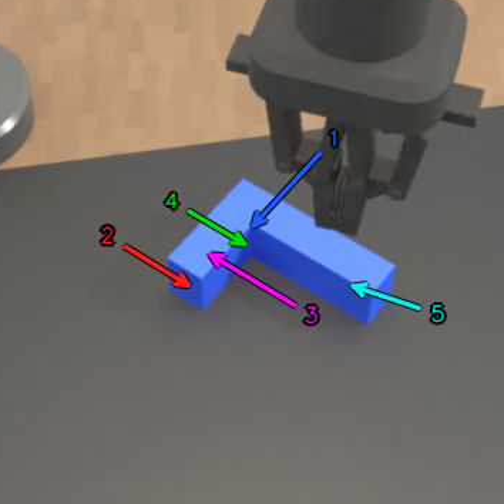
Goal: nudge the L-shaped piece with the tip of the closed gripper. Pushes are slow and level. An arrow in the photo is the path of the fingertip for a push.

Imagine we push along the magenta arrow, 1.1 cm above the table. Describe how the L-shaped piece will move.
It slides, and turns clockwise by about 20° (seen from above).
